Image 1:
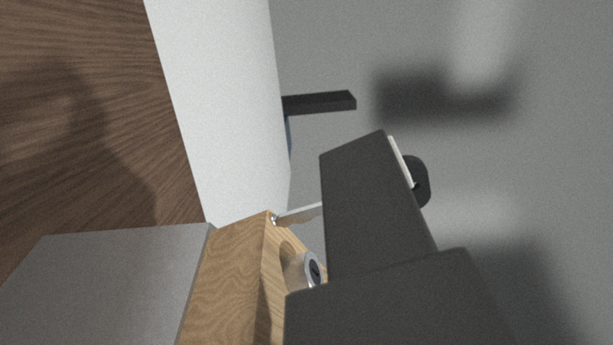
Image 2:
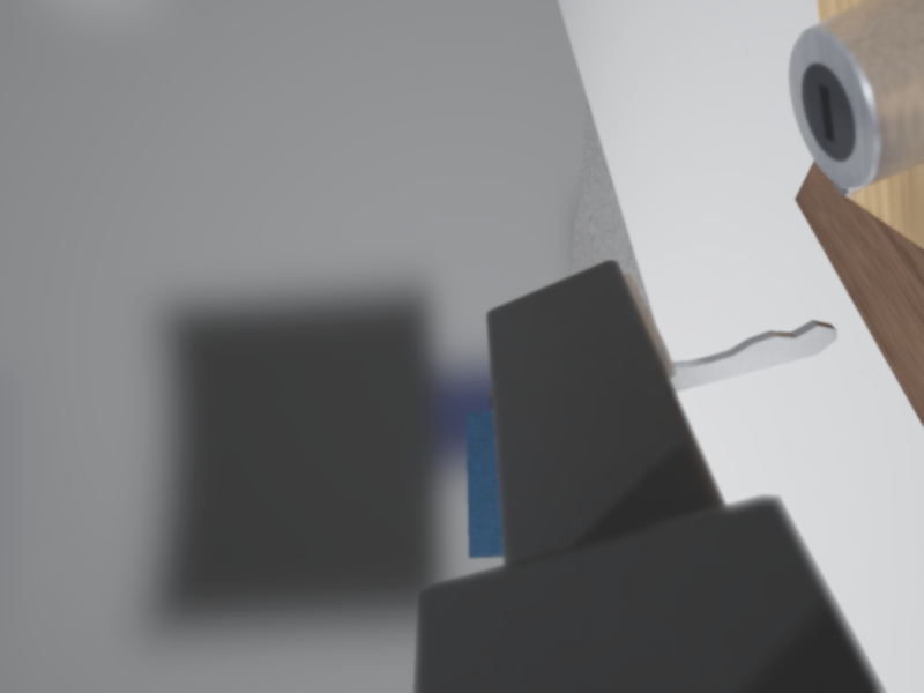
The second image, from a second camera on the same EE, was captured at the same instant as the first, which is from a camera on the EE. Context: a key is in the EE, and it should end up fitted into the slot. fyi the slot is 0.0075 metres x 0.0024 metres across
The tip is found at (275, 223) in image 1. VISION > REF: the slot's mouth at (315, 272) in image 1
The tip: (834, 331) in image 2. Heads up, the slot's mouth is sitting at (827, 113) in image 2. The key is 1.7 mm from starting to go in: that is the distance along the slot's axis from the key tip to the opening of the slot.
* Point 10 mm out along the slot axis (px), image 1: (333, 266)
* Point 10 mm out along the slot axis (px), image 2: (746, 149)
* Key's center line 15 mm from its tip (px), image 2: (741, 356)
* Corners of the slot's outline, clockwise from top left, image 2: (819, 83), (829, 87), (835, 143), (825, 137)
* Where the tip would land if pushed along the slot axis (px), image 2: (845, 327)
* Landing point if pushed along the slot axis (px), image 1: (272, 224)
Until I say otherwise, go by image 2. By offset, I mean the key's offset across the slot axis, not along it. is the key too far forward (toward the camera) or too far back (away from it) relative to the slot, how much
too far back, 25.1 mm
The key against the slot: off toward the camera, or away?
away
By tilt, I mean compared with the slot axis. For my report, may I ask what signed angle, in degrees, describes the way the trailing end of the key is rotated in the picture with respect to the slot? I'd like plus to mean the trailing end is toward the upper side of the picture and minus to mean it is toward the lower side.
+4°
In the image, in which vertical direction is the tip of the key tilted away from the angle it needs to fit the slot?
Down
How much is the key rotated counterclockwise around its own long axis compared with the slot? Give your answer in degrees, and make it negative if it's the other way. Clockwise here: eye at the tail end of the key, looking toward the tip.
-2
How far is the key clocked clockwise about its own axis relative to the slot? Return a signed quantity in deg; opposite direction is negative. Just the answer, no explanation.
+2
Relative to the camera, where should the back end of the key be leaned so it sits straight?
Away from the camera
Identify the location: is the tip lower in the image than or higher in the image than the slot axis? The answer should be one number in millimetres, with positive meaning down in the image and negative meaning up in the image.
+29.9
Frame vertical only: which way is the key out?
Toward the bottom
